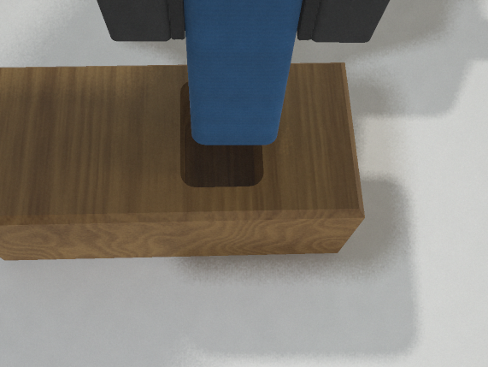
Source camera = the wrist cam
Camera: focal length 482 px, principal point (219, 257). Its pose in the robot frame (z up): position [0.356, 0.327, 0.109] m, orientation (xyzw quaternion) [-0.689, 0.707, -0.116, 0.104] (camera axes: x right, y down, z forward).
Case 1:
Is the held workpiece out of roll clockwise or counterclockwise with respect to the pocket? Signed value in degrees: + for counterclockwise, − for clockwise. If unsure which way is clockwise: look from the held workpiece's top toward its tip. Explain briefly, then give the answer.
Across its tip, its midline runs from (192, 94) to (274, 95)
Matched to the pocket, that would run from (192, 95) to (274, 94)
So it's rolled about 1° clockwise
So: -1
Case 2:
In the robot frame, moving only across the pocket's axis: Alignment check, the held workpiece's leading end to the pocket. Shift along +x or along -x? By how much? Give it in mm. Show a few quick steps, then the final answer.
Move right ≈ -2.2 mm, along [-0.07, -1.00, 0.00]
Move farther from the camera ≈ -2.9 mm, along [1.00, -0.07, 0.00]
x: -2.2 × -0.07 + -2.9 × 1.0 = -2.7 mm
So: 2.7 mm -x
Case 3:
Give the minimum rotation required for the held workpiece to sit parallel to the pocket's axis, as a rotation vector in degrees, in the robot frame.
[0, -7, 0]
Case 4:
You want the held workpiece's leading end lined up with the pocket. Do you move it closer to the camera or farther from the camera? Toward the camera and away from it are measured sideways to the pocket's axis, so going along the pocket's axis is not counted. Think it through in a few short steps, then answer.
Tip at (233, 94), pocket at (220, 131)
Gap along the axis ≈ 8.0 mm
Pushed straight in, it lands at (231, 119)
Its miss has a component of 12.4 px farther from the camera
Scale that way ≈ 4.24 px/mm
Offset = 12.4 / 4.24 = 2.9 mm
So: Closer
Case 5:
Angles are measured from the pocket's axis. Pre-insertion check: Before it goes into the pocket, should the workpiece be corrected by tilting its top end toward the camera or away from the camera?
Its top end should be tilted 7° toward the camera.
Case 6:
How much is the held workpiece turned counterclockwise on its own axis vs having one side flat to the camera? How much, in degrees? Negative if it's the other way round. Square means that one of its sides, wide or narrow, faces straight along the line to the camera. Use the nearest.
+3
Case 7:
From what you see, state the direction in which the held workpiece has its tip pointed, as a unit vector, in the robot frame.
[-0.12, 0.00, -0.99]
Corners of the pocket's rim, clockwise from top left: (180, 80), (257, 79), (264, 186), (180, 187)
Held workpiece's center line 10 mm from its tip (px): (235, 52)
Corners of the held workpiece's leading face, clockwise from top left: (193, 48), (271, 48), (277, 146), (191, 146)
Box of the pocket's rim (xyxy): [180, 79, 264, 187]
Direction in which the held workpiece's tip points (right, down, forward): [-0.01, 0.42, 0.91]
